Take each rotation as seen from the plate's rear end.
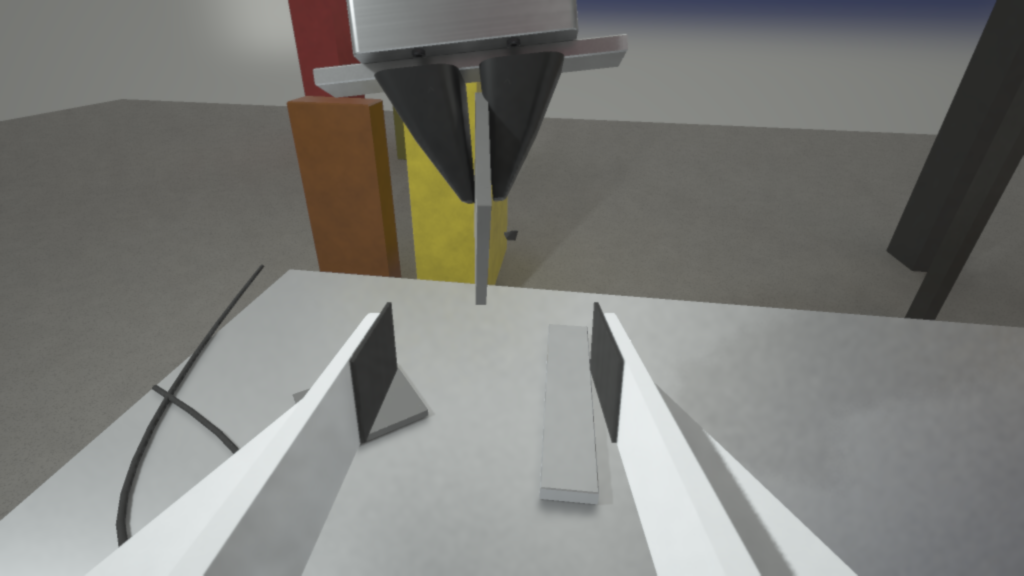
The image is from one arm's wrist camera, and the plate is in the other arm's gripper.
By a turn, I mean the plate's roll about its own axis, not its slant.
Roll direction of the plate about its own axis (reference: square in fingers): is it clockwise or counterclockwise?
Counterclockwise
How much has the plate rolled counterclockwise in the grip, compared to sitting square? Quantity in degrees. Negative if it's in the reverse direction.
+9
